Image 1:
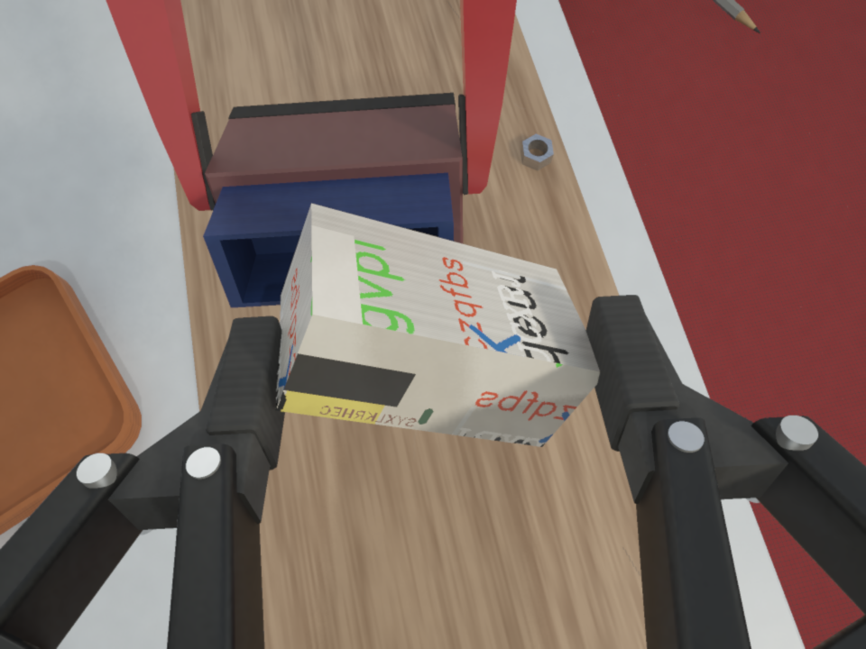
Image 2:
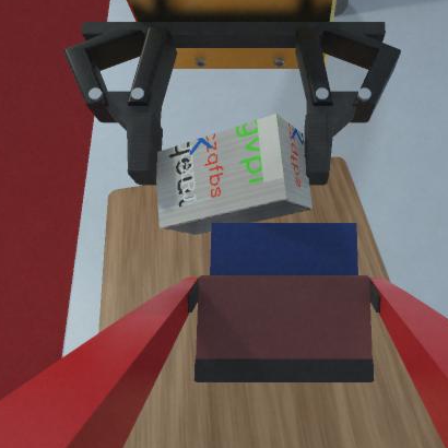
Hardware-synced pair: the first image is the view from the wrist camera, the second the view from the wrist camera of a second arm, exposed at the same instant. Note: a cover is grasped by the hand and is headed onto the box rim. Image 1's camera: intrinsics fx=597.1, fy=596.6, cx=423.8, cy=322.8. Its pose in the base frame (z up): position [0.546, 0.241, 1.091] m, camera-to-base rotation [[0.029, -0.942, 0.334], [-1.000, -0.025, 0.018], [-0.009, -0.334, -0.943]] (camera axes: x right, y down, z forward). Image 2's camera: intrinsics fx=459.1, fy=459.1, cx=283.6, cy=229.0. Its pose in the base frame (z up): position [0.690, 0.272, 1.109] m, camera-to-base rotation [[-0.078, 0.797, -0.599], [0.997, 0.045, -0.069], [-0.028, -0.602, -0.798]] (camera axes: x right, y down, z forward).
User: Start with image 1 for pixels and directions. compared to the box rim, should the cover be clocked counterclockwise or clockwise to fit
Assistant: counterclockwise
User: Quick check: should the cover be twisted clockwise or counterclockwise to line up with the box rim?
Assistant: counterclockwise
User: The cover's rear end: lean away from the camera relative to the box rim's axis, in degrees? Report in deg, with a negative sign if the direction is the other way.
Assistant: -1.3
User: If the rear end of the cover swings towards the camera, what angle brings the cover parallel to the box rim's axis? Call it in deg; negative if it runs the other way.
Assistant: -1.3
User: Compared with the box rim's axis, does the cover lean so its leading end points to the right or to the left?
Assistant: Left
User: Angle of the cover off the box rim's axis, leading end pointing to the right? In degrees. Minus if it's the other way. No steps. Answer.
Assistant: -6.4
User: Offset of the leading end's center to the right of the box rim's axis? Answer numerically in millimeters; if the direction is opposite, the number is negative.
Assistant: 17.1
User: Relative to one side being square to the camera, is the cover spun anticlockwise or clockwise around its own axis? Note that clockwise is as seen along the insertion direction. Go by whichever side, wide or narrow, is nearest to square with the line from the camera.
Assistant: Clockwise
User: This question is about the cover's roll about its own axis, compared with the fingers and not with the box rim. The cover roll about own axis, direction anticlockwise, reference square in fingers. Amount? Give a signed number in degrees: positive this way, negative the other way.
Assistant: -26.1
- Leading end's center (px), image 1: (421, 280)
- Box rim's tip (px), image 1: (335, 267)
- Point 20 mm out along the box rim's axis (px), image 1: (326, 339)
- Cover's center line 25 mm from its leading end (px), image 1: (442, 376)
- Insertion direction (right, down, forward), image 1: [-0.03, -0.70, 0.71]
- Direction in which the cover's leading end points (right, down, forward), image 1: [-0.14, -0.69, 0.71]
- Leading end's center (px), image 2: (235, 219)
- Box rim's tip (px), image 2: (284, 228)
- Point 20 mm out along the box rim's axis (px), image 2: (284, 172)
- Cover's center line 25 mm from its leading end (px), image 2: (229, 151)
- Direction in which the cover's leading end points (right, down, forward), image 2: [0.11, 0.98, -0.19]
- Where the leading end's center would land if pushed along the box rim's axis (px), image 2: (235, 229)
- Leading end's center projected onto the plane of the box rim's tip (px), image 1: (421, 269)
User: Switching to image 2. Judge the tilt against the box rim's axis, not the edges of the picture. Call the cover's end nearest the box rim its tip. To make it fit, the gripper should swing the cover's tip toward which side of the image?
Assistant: Left
